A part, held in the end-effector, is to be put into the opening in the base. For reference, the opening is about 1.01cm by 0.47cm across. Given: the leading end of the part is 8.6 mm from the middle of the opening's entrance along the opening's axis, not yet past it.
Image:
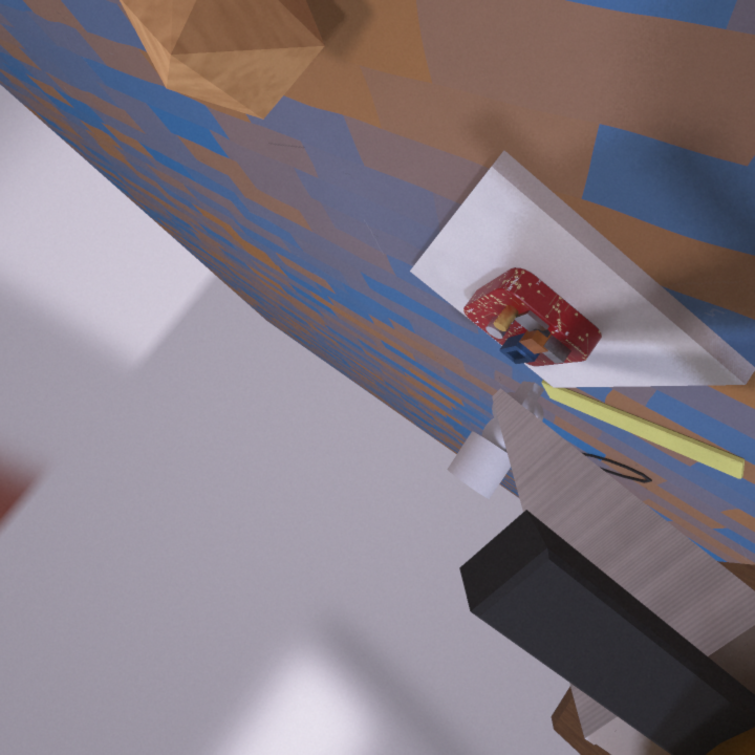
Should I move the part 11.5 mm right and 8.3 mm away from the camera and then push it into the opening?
No. That move goes the wrong way. Swing the part's back end 6 deg towards the camera, pivoting on its leading end. Shift the part 11.5 mm left and 8.3 mm away from the camera. Then push it straight in.

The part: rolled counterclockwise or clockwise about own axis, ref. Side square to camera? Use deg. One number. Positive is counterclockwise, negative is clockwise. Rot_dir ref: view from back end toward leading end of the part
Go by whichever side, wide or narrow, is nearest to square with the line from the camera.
-24

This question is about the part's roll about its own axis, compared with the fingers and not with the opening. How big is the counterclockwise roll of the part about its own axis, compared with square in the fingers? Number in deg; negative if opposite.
+6
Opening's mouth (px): (515, 356)
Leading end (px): (533, 384)
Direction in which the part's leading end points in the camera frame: [0.56, -0.83, 0.02]
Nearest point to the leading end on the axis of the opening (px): (503, 373)
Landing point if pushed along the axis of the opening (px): (546, 366)
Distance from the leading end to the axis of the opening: 14.2 mm
